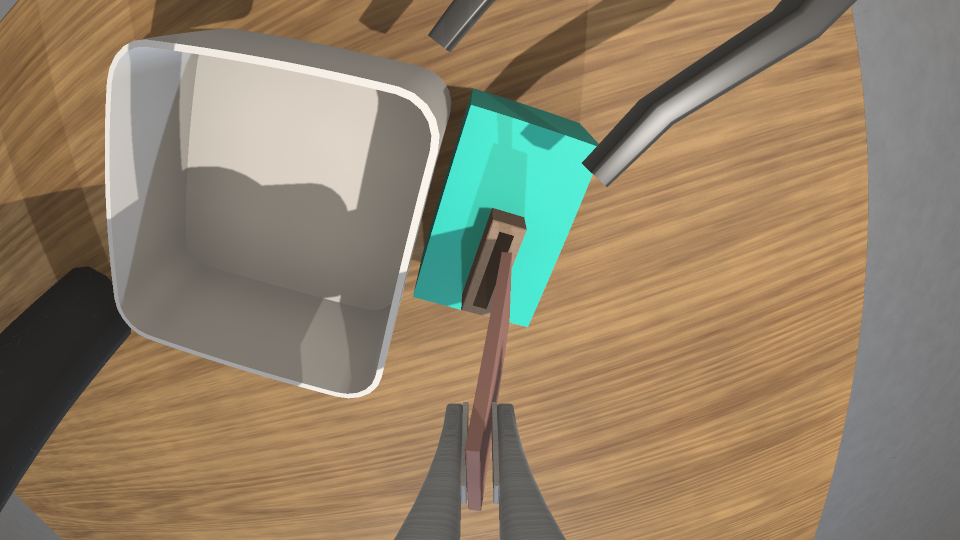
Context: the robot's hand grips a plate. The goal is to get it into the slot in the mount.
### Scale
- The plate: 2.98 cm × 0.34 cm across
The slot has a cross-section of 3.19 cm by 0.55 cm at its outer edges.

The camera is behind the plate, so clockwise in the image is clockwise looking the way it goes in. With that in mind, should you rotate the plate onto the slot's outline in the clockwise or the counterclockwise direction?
Rotate it in the clockwise direction.
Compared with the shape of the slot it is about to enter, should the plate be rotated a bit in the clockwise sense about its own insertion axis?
Yes
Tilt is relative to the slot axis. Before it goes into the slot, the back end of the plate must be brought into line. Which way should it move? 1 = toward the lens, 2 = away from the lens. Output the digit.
1
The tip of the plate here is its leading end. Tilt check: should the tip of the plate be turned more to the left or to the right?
left
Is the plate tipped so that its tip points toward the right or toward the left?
Its tip points toward the right.
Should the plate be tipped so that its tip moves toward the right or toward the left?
Its tip should move toward the left.
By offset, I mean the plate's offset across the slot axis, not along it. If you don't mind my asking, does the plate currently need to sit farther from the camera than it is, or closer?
closer
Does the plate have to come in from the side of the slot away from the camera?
Yes
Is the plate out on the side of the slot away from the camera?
Yes
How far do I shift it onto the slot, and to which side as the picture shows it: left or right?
4.4 mm to the left
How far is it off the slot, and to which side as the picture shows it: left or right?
4.4 mm to the right
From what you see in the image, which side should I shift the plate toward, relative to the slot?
The left
